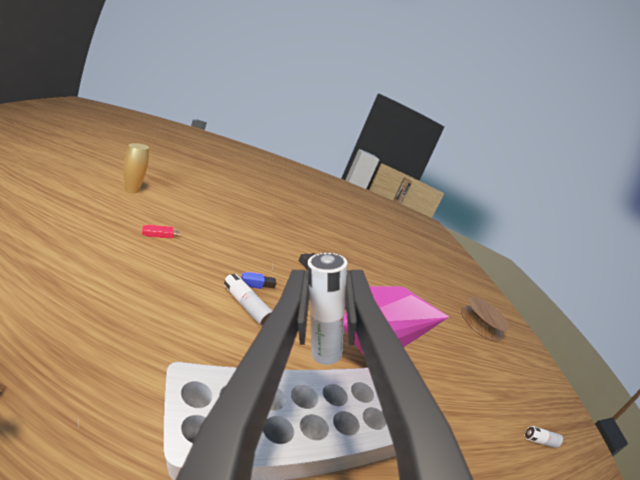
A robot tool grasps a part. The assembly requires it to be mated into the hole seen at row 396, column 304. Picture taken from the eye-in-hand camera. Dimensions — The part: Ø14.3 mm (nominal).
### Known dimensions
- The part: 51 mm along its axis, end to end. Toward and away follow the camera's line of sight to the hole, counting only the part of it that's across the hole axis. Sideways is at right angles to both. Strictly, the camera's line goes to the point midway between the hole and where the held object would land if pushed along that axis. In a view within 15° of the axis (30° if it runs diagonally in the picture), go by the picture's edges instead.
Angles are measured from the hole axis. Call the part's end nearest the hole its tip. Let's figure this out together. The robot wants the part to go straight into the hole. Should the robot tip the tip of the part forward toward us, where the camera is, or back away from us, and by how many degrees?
Forward toward us, 9.1 degrees.
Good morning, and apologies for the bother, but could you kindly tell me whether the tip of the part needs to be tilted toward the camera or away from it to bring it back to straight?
Toward
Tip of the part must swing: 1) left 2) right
1
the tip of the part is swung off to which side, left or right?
right
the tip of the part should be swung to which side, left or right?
left
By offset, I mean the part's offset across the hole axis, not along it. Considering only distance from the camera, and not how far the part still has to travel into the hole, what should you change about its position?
Move it closer to the camera
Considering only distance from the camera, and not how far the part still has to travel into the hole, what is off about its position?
It is too far from the camera
